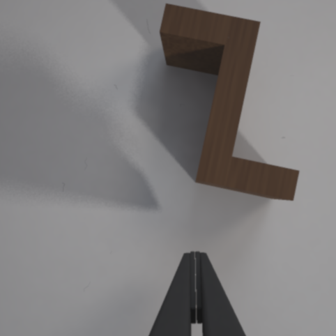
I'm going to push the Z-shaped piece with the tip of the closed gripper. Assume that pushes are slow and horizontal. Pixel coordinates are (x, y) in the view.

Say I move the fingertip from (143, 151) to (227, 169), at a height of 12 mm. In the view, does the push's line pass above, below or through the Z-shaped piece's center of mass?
Below it

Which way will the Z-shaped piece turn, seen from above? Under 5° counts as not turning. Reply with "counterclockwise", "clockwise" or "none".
counterclockwise
